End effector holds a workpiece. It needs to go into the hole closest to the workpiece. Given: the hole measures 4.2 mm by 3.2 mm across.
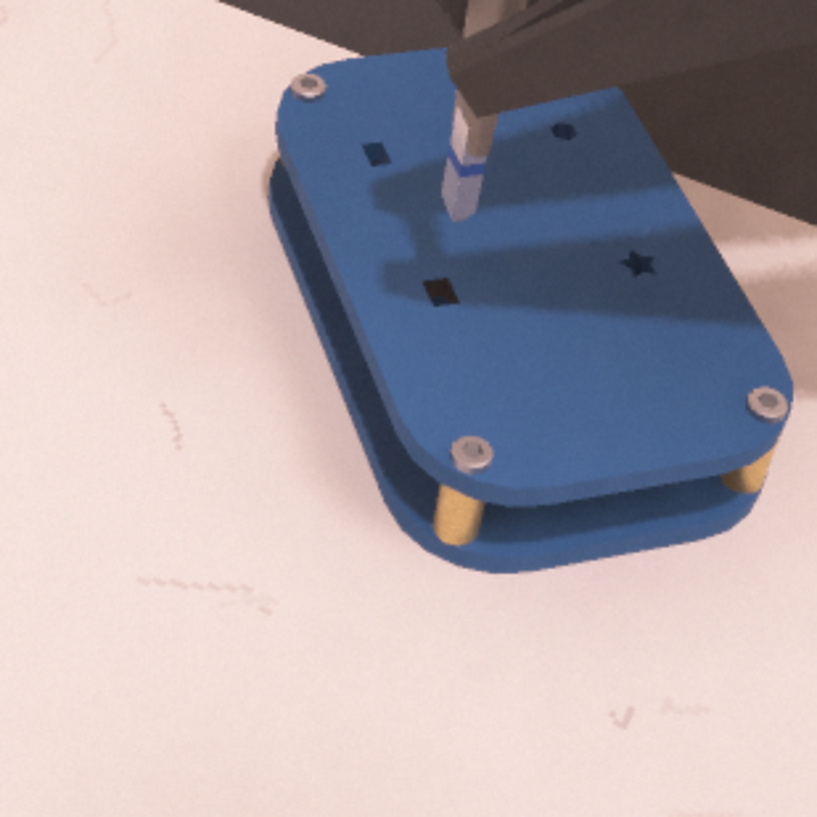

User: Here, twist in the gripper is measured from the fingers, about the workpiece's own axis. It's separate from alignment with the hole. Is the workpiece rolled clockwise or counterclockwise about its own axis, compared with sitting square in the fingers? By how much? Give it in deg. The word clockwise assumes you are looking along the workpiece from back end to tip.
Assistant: Hard to tell from this view: somewhere between 10° clockwise and 18° counterclockwise. A closer look or another angle would help.

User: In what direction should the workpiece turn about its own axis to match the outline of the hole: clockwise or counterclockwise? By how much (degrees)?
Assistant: Can't tell exactly from this view: somewhere between 7° clockwise and 21° counterclockwise. I'd look again from closer, or from another side.
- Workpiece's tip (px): [456, 215]
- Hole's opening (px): [440, 292]
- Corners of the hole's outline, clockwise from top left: [421, 281], [448, 277], [460, 303], [433, 307]
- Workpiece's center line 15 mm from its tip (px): [475, 110]
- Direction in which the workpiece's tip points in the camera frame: [-0.10, 0.73, 0.67]
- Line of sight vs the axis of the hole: 46°
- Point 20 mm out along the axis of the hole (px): [465, 159]
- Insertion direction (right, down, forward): [-0.10, 0.73, 0.67]
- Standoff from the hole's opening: 11.8 mm
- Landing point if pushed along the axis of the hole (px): [441, 292]
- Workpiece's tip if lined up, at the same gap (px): [455, 215]
